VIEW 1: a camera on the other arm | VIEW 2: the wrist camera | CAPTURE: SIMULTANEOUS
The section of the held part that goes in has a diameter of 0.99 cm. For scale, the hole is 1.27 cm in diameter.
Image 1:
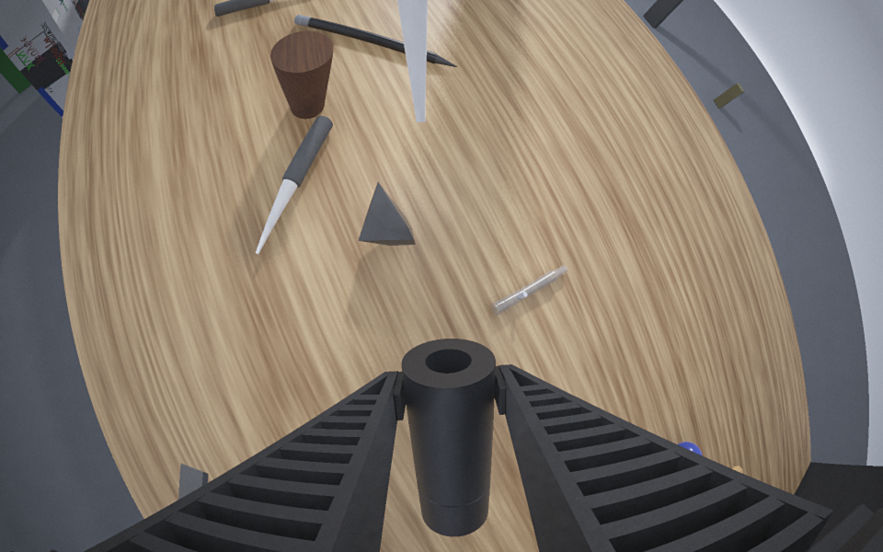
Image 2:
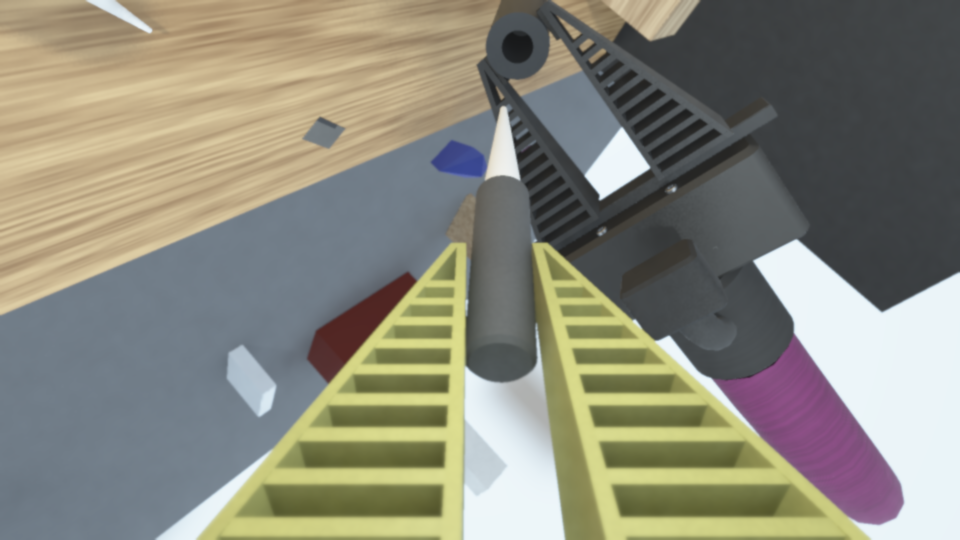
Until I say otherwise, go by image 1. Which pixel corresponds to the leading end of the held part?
(420, 121)

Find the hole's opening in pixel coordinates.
(448, 360)

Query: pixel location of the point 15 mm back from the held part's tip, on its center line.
(416, 57)

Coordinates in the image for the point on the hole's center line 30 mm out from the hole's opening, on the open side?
(443, 253)

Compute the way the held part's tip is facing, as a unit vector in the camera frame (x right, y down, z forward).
[0.06, 0.91, 0.42]

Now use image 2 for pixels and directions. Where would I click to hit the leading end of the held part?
(503, 109)

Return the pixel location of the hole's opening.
(517, 47)

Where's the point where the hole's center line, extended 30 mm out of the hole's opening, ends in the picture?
(513, 68)

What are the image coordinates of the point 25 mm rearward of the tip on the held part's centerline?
(503, 148)

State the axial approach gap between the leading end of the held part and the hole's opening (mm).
61.2 mm

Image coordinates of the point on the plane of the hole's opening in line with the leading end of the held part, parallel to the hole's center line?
(513, 57)

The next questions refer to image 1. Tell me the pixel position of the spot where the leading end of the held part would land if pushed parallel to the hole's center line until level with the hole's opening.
(434, 364)

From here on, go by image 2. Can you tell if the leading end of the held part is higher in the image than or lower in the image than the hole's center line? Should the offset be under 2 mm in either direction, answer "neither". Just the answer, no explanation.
Lower

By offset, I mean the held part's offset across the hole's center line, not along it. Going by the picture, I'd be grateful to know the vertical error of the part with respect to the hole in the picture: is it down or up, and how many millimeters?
Down, 3.9 mm

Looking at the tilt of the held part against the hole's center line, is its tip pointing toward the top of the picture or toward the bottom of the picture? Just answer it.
Up

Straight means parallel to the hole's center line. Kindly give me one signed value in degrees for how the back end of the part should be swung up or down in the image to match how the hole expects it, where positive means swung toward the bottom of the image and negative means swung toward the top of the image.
-5°

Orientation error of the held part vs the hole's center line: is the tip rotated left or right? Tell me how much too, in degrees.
Left, 4 degrees

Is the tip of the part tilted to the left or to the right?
The tip is tilted to the left.

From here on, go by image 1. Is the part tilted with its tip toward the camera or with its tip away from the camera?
It's tilted 6° with its tip away from the camera.

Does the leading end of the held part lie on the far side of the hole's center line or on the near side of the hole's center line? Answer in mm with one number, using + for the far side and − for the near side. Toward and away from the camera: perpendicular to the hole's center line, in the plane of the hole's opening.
-1.9

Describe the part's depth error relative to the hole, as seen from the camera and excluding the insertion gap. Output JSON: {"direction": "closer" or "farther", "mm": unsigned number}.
{"direction": "closer", "mm": 1.9}
